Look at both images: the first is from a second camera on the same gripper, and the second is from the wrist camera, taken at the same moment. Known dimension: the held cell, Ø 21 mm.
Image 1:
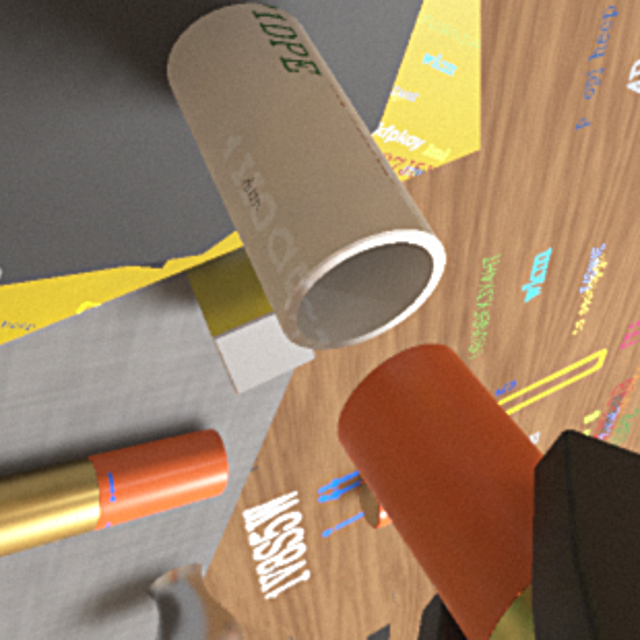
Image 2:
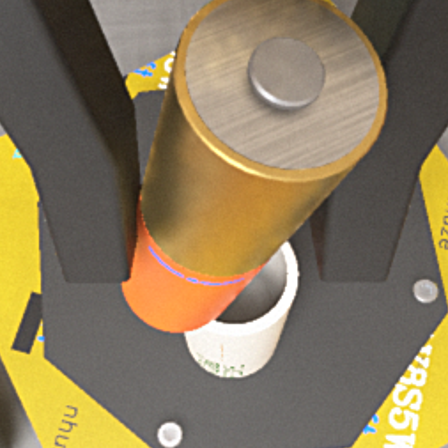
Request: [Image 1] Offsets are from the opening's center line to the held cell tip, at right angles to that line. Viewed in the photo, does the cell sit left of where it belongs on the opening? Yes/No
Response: Yes

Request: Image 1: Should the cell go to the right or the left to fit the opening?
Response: It should go to the right.

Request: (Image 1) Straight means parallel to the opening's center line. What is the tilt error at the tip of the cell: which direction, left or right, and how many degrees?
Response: Left, 7°

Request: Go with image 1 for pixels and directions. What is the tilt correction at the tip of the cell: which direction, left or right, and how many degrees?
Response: Right, 7°

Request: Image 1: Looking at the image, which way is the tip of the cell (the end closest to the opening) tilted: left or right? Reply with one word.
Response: left

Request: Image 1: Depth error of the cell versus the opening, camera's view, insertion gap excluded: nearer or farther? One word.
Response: farther

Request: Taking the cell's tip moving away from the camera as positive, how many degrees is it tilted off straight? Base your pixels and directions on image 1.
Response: 9°
